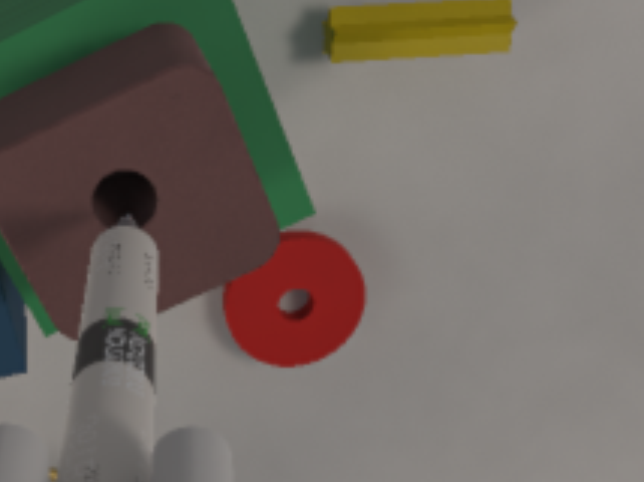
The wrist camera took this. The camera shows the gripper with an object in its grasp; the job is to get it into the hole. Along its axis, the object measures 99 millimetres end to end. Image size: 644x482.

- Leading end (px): [128, 217]
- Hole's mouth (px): [124, 202]
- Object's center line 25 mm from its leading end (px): [121, 289]
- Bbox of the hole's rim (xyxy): [92, 170, 157, 232]
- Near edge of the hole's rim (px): [117, 171]
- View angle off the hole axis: 22 degrees
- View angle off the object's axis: 22 degrees
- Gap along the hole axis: 6.1 mm
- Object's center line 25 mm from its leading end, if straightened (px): [144, 289]
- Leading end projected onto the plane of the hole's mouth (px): [124, 202]
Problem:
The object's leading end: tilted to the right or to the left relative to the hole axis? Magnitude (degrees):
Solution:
7 degrees right
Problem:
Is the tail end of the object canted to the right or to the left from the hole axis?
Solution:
Left
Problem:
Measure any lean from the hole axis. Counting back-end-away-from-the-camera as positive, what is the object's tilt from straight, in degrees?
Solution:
-2 degrees
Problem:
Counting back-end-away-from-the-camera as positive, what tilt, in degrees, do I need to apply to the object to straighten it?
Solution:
2 degrees
